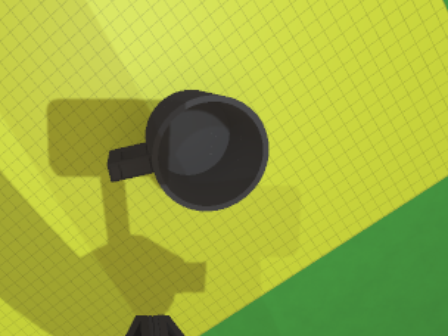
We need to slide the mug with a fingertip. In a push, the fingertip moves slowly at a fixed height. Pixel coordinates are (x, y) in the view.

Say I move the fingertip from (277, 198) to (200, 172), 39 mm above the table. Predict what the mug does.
It slides, and turns clockwise by about 25° (seen from above).
